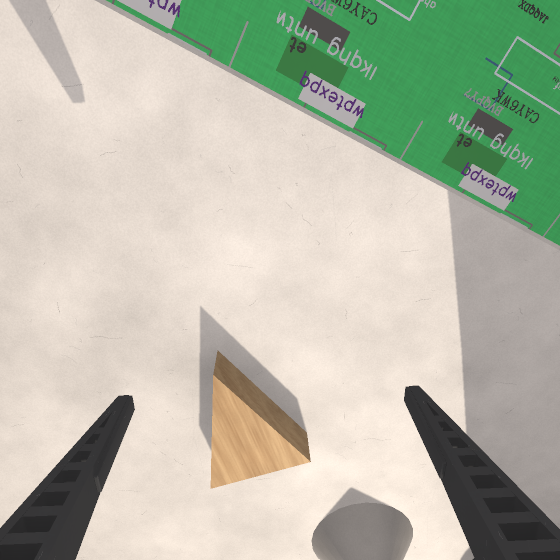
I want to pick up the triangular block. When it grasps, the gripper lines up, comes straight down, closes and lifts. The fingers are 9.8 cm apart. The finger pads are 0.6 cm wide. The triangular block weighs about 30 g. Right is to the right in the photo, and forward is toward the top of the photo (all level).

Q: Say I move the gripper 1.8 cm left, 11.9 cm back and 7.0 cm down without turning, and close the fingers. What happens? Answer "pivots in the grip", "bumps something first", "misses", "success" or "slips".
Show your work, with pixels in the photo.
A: Open fingertips: (161, 483) and (319, 477)
Their height above the table: 0.8 cm
Way in: clear.
Between the pads: nothing. They close 0.8 cm to the side of it.
Answer: misses

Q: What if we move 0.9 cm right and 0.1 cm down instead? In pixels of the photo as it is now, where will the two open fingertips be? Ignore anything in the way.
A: (160, 399) and (427, 390)

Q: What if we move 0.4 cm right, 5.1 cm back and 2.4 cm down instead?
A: (172, 457) and (385, 449)

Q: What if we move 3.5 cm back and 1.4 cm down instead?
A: (154, 446) and (385, 438)
